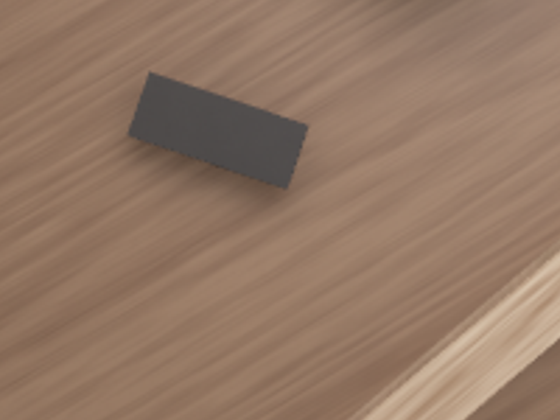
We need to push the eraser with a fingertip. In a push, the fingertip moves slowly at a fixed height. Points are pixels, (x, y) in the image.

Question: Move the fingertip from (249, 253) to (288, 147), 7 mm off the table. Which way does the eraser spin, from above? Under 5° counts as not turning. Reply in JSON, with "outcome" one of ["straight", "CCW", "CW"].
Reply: {"outcome": "CCW"}
